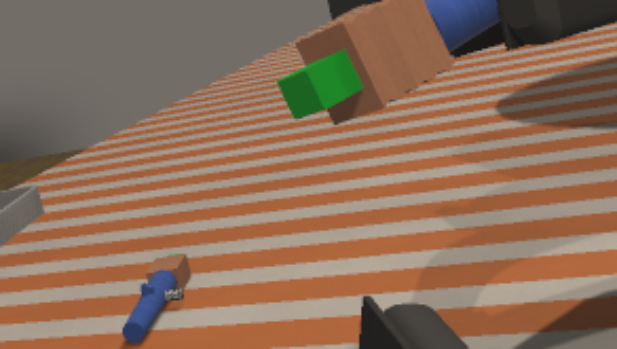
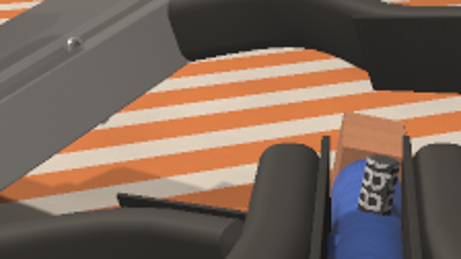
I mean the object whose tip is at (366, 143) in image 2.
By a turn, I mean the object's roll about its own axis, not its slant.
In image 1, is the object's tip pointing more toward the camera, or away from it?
toward
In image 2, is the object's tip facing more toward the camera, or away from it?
away
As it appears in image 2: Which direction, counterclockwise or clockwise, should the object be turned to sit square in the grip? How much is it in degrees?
counterclockwise, 11 deg
